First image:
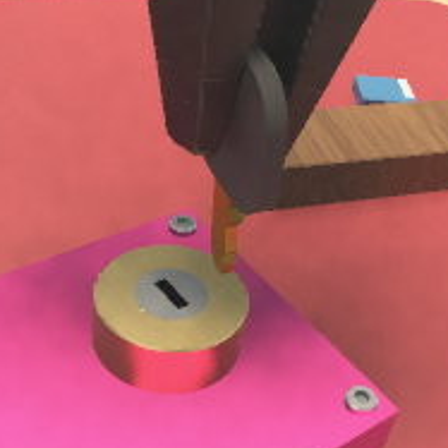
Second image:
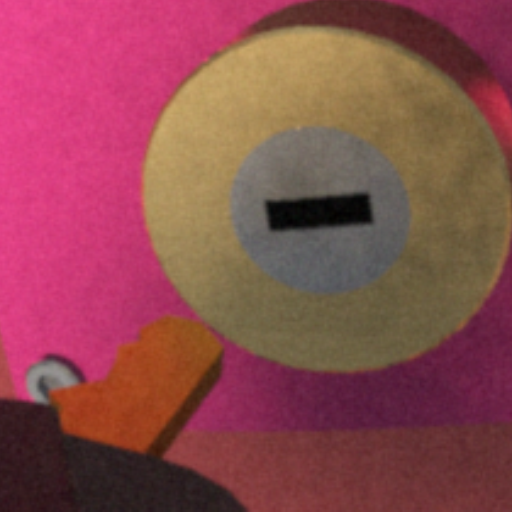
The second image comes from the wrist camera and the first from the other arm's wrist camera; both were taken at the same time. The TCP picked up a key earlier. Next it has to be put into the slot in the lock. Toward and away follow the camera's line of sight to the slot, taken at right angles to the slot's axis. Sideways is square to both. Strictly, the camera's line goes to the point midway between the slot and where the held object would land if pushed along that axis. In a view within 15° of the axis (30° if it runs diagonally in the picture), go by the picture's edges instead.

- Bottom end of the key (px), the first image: (223, 268)
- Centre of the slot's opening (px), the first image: (171, 293)
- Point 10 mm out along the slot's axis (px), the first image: (175, 252)
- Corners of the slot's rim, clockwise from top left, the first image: (153, 283), (165, 278), (189, 304), (177, 309)
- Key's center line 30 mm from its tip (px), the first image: (235, 123)
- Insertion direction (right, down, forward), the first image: [-0.01, 0.78, 0.62]
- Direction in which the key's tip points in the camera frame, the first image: [0.04, 0.77, 0.63]
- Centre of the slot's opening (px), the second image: (318, 212)
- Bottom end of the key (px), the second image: (182, 332)
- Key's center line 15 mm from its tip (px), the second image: (94, 432)
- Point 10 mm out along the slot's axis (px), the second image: (285, 267)
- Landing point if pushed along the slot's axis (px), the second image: (227, 271)
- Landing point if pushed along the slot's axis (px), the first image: (217, 311)

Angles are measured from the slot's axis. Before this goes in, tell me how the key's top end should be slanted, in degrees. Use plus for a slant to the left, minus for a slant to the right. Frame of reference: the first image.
-3°

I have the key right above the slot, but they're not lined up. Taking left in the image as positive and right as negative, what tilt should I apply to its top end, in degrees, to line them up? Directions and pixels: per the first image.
-3°

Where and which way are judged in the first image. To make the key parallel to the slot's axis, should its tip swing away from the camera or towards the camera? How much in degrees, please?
Towards, 2°

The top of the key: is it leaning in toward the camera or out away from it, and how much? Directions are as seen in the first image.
In toward the camera, 2 degrees

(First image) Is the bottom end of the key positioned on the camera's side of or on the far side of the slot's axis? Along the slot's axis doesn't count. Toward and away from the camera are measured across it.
Camera's side

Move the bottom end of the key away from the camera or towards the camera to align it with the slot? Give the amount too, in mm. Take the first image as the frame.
Away, 3.2 mm

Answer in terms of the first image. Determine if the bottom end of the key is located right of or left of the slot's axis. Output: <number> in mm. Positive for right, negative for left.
8.7

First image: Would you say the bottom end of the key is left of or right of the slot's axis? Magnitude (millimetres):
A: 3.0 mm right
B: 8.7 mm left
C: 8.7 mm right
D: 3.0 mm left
C

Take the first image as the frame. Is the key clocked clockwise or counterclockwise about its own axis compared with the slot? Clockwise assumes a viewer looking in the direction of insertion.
Clockwise

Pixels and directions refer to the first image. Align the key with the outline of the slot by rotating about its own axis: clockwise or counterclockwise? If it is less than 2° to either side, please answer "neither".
Counterclockwise

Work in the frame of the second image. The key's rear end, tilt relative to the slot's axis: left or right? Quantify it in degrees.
Left, 2°
